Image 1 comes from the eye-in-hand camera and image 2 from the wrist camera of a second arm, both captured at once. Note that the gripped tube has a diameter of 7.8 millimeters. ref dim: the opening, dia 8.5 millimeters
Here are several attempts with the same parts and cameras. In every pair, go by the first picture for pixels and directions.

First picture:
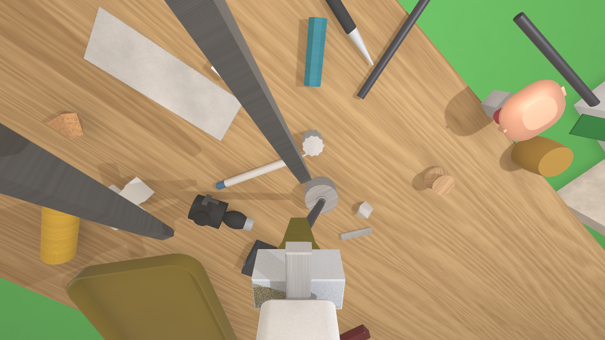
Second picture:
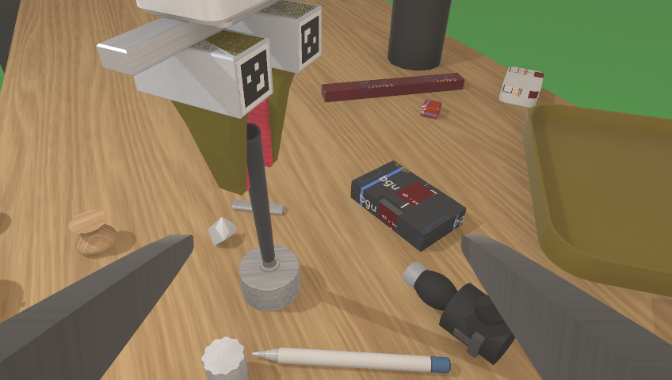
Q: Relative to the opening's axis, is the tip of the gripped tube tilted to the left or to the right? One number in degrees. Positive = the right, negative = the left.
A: 9.2
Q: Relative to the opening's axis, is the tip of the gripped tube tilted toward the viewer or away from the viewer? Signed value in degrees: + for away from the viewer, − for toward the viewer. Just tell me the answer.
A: 21.8
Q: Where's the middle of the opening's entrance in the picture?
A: [321, 201]
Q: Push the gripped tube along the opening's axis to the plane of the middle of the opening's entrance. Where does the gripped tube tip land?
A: [319, 198]
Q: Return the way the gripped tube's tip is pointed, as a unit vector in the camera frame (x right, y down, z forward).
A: [0.21, -0.09, 0.97]

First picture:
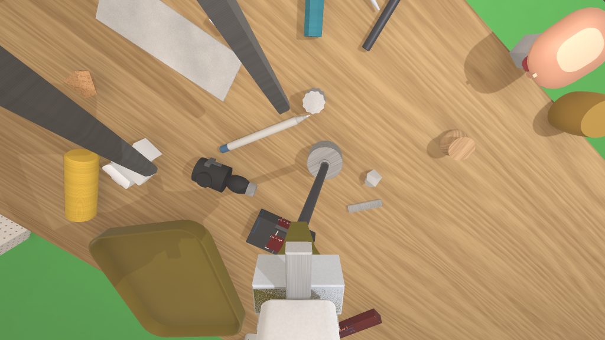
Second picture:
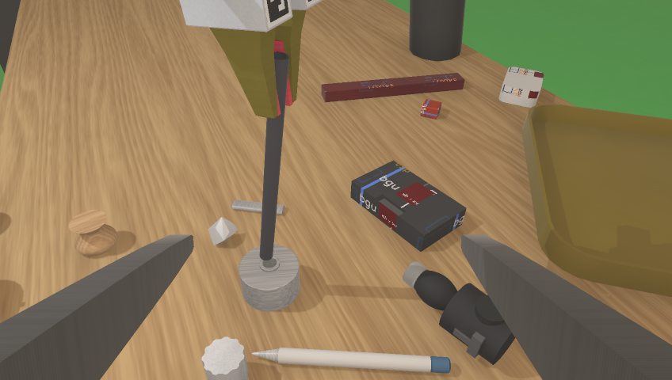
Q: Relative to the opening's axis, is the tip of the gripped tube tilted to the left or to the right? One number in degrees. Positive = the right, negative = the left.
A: 7.5
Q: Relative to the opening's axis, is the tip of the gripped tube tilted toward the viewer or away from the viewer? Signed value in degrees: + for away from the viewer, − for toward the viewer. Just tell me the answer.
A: -0.6
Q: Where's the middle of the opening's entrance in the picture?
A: [324, 165]
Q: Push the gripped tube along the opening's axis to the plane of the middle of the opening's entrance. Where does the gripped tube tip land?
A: [324, 163]
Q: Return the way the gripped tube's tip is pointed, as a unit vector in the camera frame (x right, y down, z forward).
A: [0.24, -0.43, 0.87]

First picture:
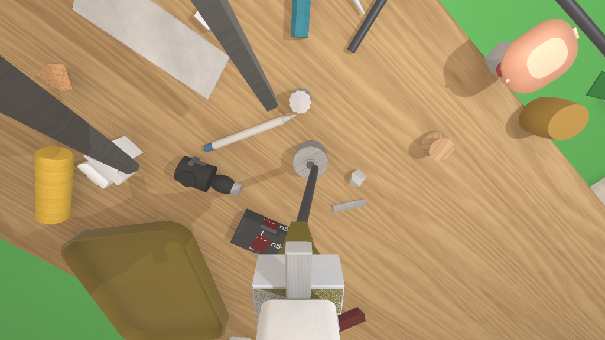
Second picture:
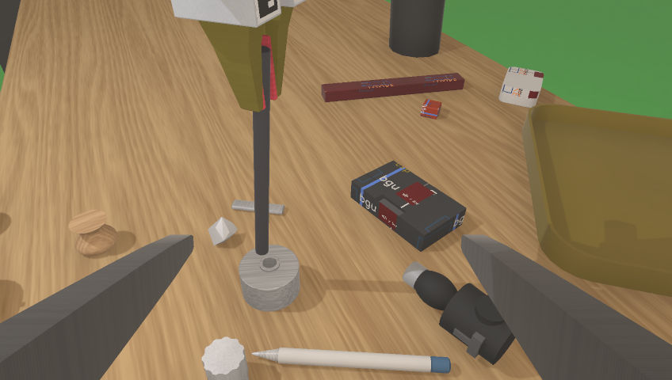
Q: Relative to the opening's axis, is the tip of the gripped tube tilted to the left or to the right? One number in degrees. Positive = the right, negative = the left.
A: 5.3
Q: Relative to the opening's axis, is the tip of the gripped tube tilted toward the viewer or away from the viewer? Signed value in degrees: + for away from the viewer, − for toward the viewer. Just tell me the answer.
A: 0.3
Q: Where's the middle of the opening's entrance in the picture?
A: [310, 165]
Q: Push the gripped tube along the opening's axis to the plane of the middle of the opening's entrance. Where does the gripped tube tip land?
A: [314, 165]
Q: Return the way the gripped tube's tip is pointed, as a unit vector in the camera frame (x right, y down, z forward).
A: [0.14, -0.41, 0.90]

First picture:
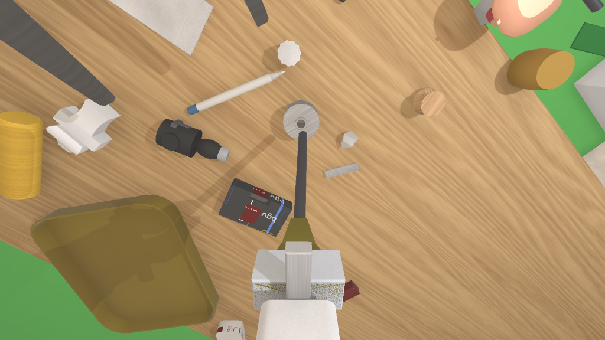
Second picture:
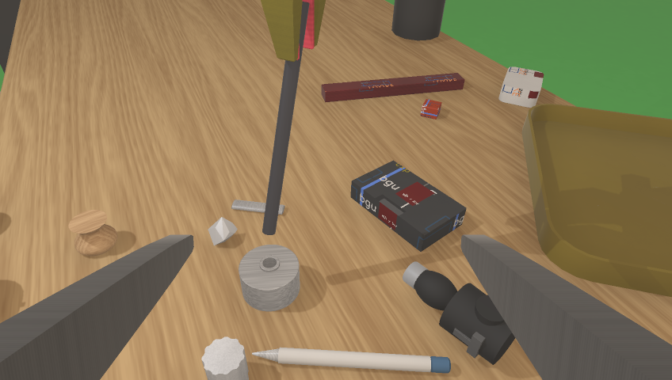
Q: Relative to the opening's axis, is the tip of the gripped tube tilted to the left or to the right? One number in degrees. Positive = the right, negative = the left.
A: 1.9
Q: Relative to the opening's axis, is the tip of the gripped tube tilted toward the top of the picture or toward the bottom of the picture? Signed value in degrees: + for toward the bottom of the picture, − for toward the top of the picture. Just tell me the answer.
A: -18.3
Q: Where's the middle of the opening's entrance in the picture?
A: [301, 124]
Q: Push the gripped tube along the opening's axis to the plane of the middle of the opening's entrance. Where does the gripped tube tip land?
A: [302, 128]
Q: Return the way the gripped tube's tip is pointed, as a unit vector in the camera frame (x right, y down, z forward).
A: [0.02, -0.69, 0.73]
